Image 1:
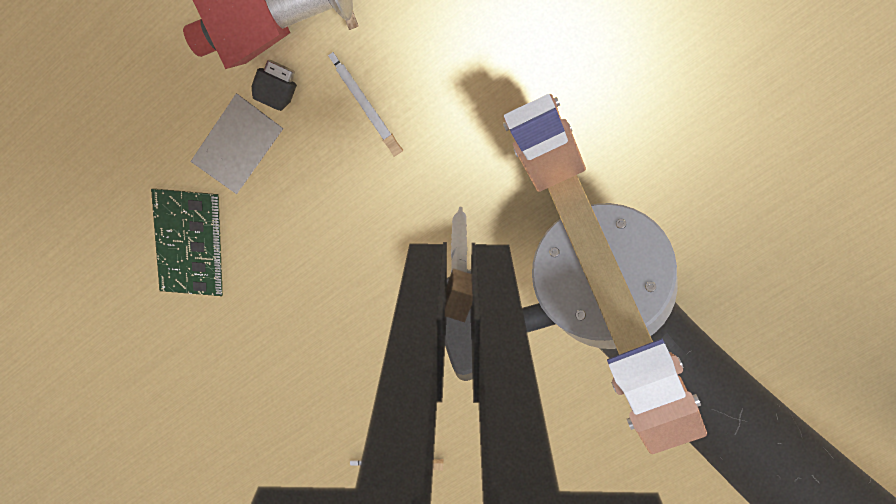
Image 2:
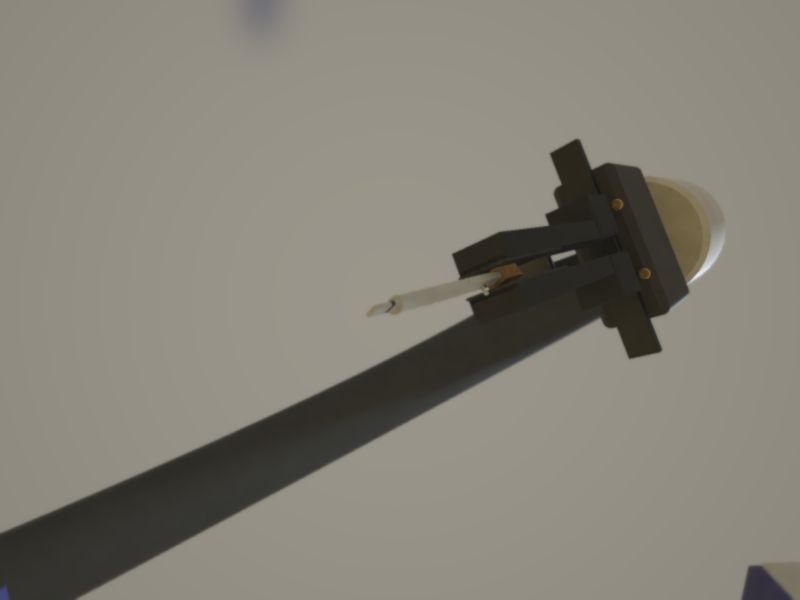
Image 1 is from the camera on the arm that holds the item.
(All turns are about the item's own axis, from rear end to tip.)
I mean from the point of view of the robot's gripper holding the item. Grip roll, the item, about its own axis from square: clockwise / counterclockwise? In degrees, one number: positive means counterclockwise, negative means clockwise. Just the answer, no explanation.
-19
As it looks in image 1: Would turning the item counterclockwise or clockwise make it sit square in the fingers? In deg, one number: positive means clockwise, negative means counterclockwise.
-19
